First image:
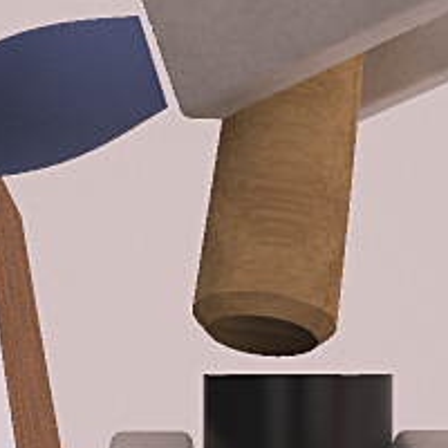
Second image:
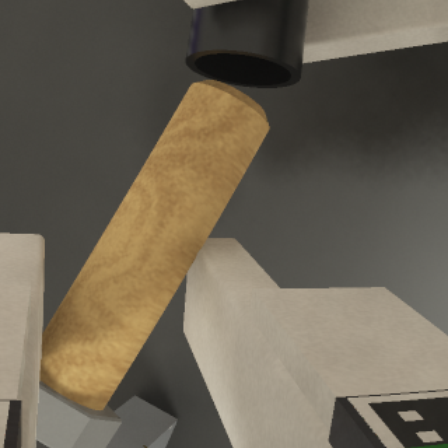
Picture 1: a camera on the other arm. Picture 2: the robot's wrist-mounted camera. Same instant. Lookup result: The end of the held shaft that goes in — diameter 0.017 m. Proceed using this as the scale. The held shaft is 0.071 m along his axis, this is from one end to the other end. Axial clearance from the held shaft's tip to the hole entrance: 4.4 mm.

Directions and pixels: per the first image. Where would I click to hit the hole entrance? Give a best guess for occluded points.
(298, 374)
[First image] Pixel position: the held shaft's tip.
(262, 336)
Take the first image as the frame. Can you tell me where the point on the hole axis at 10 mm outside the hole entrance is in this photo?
(297, 286)
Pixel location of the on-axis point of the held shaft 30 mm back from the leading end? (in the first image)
(290, 116)
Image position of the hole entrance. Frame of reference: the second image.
(242, 70)
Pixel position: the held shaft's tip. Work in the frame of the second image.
(235, 98)
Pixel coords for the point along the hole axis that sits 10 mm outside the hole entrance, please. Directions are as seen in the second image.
(235, 122)
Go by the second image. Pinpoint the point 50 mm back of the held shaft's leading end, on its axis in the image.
(99, 328)
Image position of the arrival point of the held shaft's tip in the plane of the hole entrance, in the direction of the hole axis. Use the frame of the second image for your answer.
(238, 76)
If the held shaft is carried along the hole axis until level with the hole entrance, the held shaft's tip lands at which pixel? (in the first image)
(262, 374)
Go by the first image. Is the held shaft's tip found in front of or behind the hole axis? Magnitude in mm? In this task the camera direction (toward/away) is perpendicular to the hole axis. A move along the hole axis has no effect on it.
behind, 2 mm
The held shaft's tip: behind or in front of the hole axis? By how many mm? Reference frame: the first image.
behind, 2 mm
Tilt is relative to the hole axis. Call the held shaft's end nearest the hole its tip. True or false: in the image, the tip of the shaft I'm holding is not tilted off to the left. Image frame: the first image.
False
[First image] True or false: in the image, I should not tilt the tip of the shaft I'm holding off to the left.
True
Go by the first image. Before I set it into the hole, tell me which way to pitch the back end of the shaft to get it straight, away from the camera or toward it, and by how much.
Toward the camera by 20°
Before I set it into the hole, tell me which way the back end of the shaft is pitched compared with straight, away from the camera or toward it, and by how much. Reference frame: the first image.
Away from the camera by 20°
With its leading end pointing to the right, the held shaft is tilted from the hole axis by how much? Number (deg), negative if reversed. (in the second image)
+21
